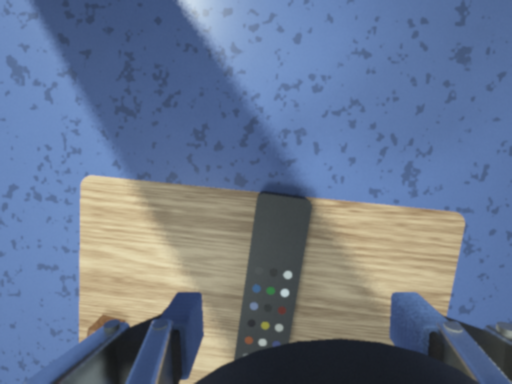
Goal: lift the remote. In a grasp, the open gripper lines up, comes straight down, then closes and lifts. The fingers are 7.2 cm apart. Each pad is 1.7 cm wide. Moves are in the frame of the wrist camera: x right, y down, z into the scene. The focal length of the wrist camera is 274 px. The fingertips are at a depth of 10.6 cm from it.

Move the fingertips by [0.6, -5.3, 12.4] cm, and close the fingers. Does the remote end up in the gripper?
No.

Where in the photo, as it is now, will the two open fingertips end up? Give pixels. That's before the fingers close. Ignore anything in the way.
[238, 186] and [324, 184]

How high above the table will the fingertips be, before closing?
0.7 cm

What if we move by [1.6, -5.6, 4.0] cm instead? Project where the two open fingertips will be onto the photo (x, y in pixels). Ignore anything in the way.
[247, 178] and [383, 176]

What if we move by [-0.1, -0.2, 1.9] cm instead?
[208, 292] and [366, 292]
